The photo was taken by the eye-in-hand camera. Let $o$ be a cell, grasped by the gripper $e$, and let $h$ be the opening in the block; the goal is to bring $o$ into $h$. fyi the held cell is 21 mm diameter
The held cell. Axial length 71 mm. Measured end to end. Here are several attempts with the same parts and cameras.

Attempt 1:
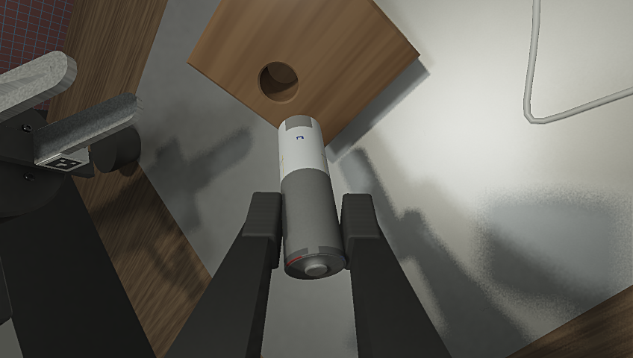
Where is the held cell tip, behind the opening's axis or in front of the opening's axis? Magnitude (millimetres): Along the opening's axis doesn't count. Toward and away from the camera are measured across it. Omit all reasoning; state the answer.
behind, 9.9 mm
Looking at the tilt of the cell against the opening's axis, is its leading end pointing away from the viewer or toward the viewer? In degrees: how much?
toward, 10°
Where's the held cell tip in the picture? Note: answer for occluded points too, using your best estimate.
(299, 132)
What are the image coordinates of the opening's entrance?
(278, 83)
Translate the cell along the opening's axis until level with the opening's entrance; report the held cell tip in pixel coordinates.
(302, 106)
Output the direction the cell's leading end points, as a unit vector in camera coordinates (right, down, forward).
[-0.12, -0.75, 0.65]
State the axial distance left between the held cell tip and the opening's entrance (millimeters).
30.8 mm

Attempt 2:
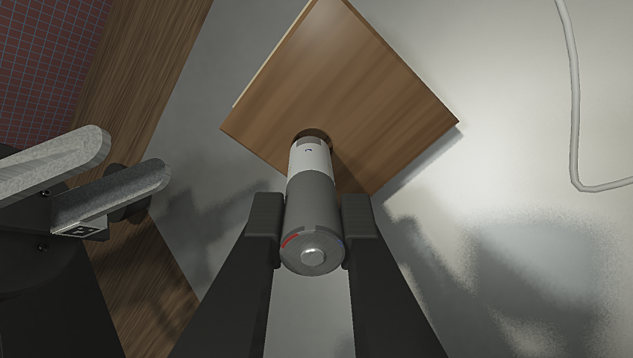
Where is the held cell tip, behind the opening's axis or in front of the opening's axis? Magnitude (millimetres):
behind, 1.6 mm
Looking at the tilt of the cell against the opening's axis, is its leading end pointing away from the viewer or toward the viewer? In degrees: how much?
toward, 1°
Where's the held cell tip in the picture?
(309, 154)
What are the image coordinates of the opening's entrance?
(312, 149)
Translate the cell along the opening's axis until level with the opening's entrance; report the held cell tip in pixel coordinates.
(310, 151)
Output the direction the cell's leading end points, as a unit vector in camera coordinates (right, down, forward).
[-0.03, -0.53, 0.85]
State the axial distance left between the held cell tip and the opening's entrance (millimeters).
3.1 mm

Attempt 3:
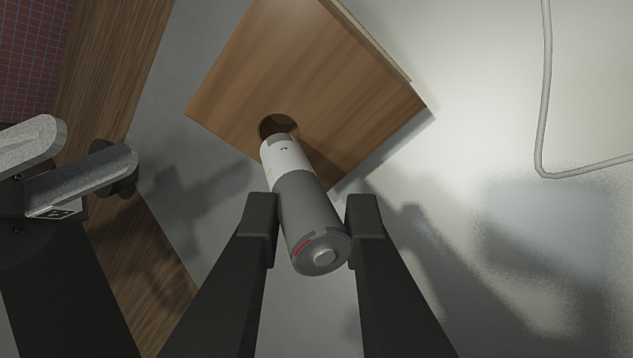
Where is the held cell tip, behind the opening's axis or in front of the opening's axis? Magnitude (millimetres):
behind, 4.4 mm
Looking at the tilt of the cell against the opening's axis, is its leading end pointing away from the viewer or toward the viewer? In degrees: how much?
away, 6°
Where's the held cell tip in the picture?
(280, 151)
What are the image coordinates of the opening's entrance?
(279, 134)
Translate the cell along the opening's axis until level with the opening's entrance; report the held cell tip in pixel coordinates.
(281, 142)
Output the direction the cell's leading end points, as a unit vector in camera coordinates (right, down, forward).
[-0.30, -0.56, 0.77]
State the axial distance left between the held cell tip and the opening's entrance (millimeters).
9.4 mm

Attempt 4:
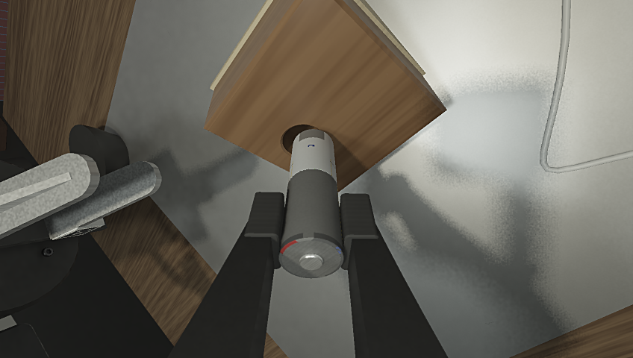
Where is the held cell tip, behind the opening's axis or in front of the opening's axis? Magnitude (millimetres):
in front, 0.8 mm
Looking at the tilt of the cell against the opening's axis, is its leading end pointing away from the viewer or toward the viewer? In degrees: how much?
away, 10°
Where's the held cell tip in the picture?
(313, 147)
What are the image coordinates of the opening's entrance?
(302, 142)
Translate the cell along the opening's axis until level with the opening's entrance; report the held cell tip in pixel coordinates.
(312, 140)
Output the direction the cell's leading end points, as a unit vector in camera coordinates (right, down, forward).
[0.00, -0.61, 0.79]
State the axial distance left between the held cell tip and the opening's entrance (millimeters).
5.5 mm

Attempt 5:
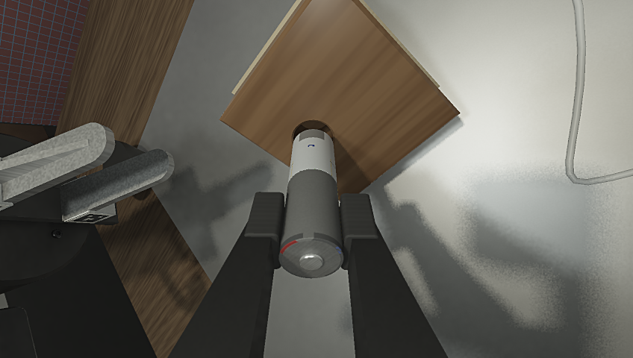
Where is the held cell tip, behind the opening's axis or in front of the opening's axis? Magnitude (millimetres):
0.0 mm
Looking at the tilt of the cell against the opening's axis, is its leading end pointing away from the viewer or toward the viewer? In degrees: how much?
0°
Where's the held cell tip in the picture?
(313, 147)
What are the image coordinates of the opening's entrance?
(313, 140)
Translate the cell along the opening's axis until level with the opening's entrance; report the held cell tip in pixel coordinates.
(313, 140)
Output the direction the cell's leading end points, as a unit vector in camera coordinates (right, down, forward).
[0.00, -0.61, 0.79]
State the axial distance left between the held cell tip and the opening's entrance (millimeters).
7.3 mm

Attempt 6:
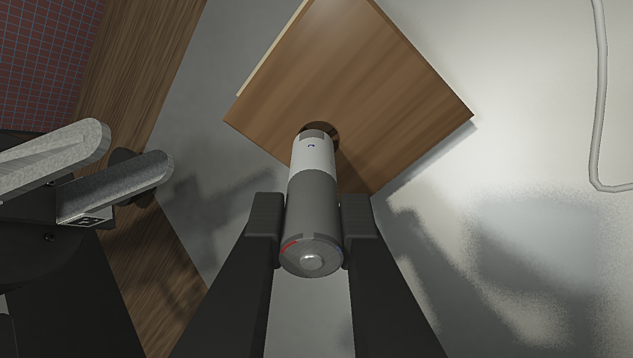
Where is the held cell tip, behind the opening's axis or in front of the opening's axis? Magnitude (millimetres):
behind, 2.6 mm
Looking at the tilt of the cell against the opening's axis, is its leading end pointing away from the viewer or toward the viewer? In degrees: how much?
toward, 3°
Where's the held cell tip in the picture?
(313, 147)
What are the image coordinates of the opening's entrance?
(319, 142)
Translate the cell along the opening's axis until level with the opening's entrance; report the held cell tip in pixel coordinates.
(313, 146)
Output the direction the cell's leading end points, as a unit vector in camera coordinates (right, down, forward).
[0.00, -0.61, 0.79]
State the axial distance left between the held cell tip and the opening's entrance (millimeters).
0.7 mm
